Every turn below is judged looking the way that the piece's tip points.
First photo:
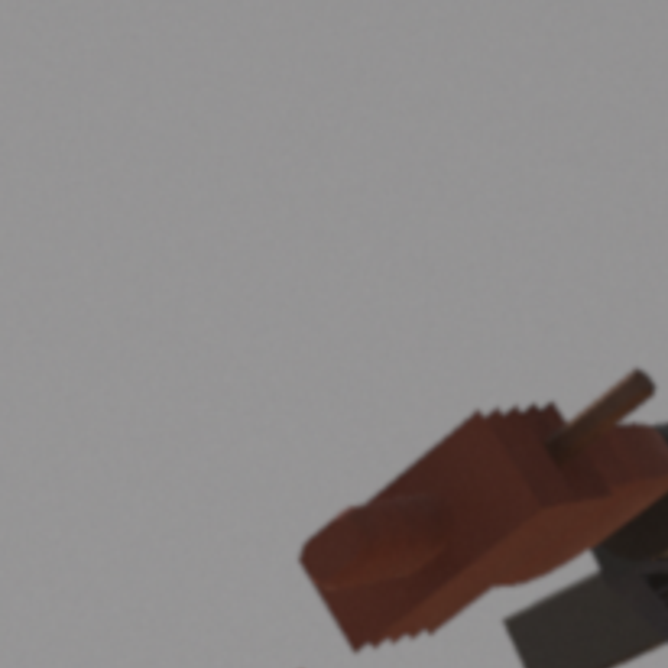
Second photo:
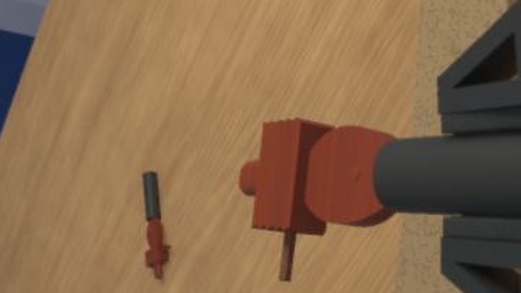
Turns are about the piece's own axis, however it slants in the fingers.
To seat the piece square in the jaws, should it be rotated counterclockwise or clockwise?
counterclockwise
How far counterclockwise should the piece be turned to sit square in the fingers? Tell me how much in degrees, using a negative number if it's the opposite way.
9
